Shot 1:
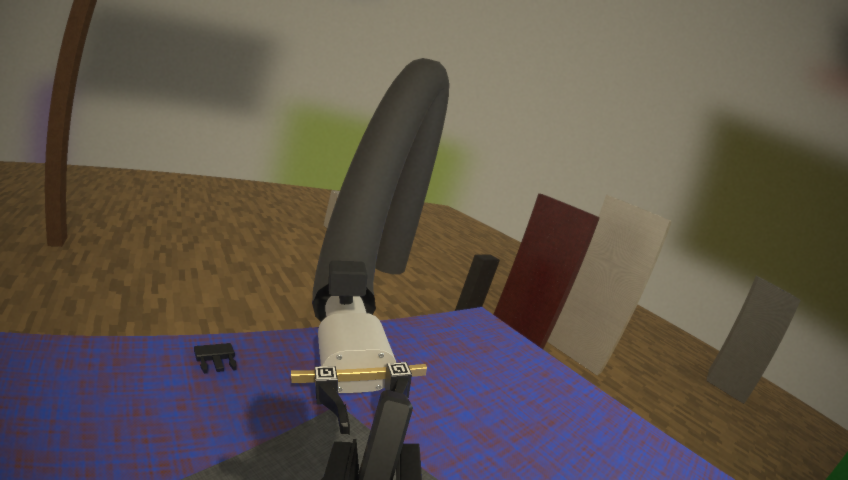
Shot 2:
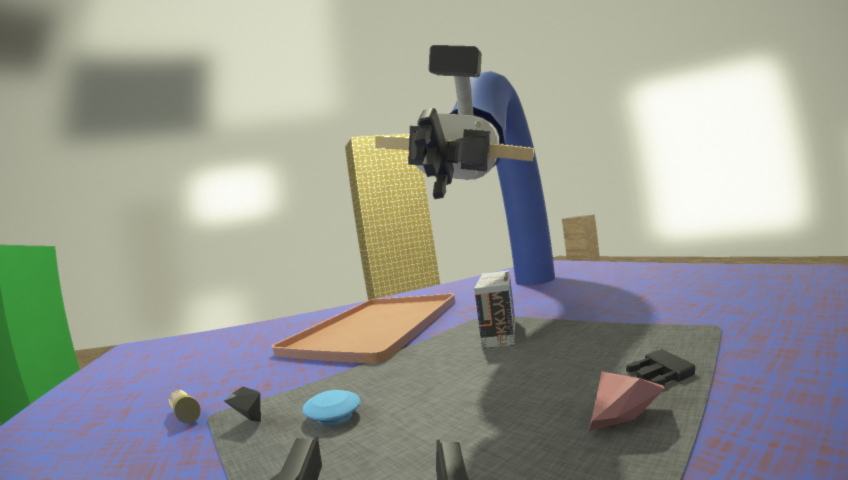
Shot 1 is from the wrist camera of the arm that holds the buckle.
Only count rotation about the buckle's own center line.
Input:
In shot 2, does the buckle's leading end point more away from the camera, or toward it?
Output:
toward
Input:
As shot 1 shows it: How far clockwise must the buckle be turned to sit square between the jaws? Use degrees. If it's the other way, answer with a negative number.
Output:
-15
